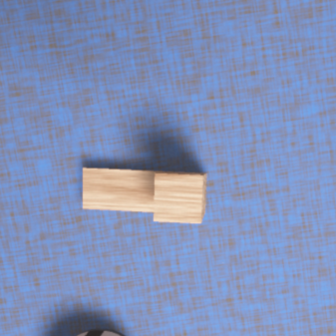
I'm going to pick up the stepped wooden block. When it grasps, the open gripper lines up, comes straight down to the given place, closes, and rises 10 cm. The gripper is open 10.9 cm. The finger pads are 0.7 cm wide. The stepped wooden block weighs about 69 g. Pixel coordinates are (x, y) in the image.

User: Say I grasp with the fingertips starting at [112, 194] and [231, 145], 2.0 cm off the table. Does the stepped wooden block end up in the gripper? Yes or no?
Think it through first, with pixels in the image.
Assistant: Way in: clear.
The fingers overlap it by 4.5 cm from their tips.
They meet a corner or a slope.
That's too steep for friction to hold.
Answer: No
